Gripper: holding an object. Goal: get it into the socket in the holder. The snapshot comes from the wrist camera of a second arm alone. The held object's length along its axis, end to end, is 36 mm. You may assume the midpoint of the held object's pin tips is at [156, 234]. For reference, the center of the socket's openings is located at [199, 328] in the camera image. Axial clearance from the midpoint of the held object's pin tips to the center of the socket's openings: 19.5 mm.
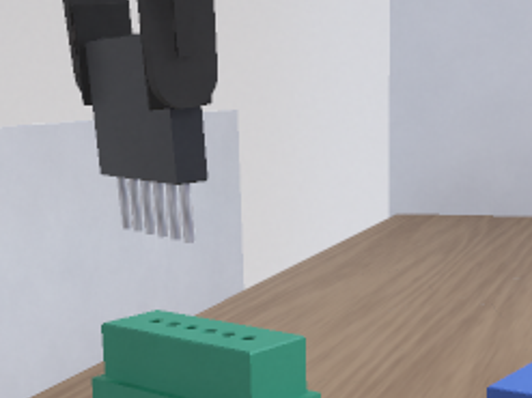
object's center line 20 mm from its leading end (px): [145, 125]
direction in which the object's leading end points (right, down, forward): [0.07, 0.95, 0.30]
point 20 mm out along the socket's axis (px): [194, 227]
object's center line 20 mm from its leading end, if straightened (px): [150, 124]
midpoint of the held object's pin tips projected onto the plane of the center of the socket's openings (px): [162, 336]

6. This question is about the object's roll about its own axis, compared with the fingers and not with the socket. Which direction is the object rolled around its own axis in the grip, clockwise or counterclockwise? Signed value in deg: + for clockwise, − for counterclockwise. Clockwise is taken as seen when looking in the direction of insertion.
-4.4

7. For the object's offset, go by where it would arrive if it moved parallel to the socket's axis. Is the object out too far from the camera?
No

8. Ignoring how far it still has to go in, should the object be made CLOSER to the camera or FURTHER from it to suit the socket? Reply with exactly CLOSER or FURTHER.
FURTHER

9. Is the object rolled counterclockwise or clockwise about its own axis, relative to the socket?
clockwise

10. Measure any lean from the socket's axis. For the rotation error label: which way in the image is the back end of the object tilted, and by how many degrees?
Left, 2.4°

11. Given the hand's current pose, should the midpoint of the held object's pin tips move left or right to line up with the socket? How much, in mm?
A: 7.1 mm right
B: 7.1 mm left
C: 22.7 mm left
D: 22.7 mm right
A

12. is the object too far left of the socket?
yes
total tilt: 2.7°
